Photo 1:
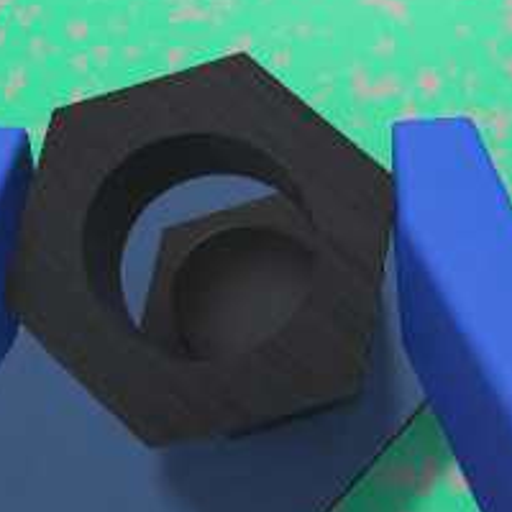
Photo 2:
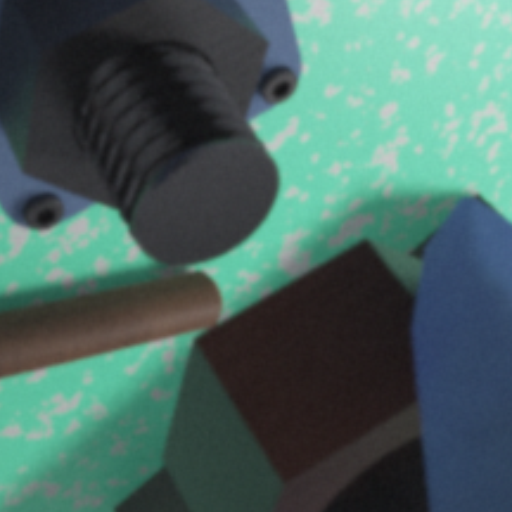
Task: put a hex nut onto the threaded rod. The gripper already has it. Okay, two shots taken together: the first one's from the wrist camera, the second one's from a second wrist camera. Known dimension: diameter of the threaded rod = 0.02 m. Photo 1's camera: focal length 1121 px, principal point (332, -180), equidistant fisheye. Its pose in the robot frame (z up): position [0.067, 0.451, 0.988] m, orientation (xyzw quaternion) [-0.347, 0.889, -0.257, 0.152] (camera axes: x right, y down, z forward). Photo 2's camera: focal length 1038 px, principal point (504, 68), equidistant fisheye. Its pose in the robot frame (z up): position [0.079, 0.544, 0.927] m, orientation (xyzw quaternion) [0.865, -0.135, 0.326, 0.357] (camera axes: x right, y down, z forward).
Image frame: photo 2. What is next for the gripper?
It's lined up and straight, so slide it straight on.
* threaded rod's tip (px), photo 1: (244, 297)
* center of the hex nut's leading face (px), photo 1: (220, 271)
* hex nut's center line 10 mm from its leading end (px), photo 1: (207, 257)
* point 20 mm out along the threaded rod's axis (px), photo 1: (226, 276)
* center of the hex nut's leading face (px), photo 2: (312, 365)
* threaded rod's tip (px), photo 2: (210, 209)
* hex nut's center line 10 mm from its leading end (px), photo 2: (363, 438)
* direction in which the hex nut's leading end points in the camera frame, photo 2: [-0.59, -0.57, 0.57]
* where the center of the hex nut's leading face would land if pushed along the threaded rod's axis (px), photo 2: (209, 209)
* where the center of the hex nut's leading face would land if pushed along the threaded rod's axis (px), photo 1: (244, 299)
